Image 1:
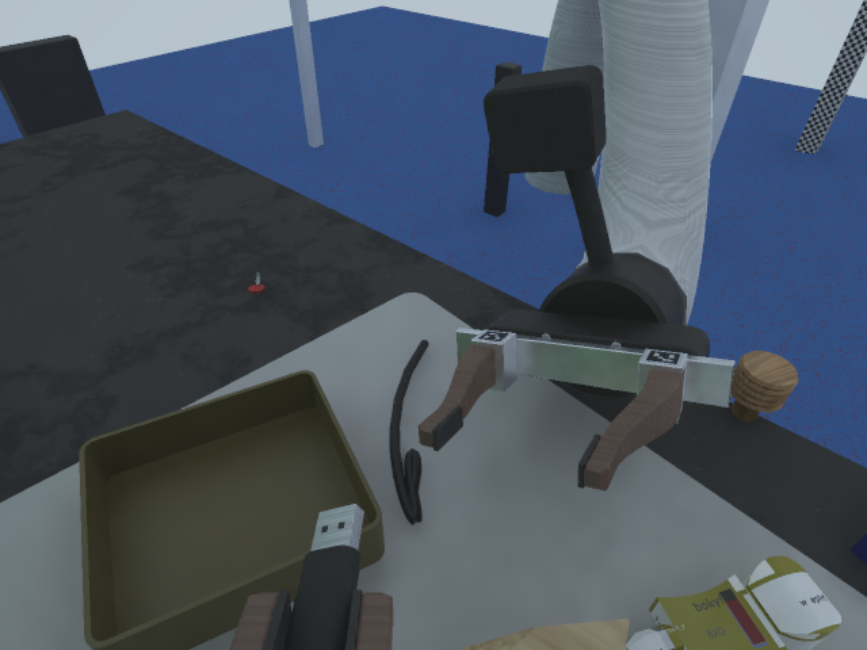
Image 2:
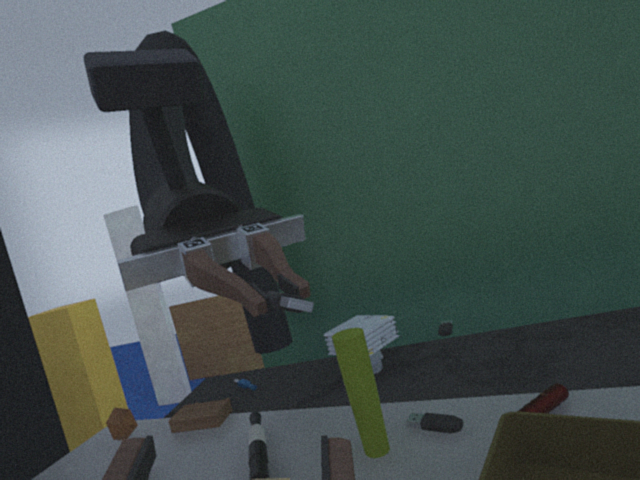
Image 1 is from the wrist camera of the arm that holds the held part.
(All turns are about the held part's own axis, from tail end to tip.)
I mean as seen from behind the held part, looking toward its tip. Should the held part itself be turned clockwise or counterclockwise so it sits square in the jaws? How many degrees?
29.0° clockwise
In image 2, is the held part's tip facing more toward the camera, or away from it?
toward
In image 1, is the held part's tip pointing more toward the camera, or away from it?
away
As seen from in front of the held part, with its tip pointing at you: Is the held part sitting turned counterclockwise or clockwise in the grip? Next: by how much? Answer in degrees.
29.0° clockwise
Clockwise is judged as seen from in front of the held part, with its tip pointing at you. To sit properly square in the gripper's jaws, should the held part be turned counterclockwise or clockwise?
counterclockwise
